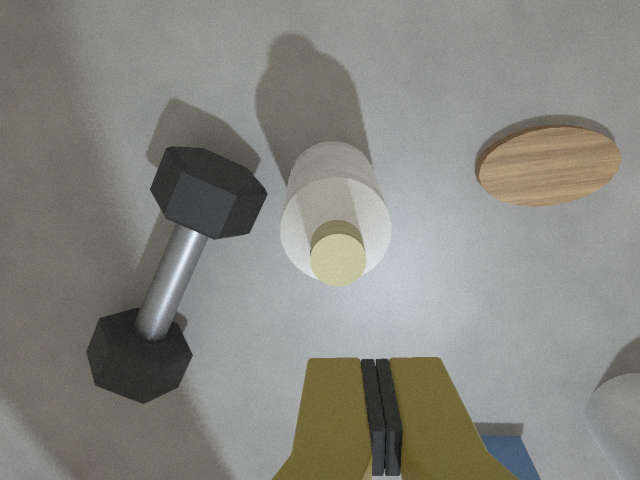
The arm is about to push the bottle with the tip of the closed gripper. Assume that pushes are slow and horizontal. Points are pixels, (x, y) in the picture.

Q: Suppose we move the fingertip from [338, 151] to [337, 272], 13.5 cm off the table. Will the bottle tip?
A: Yes.

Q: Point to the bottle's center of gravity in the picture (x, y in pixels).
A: [334, 209]
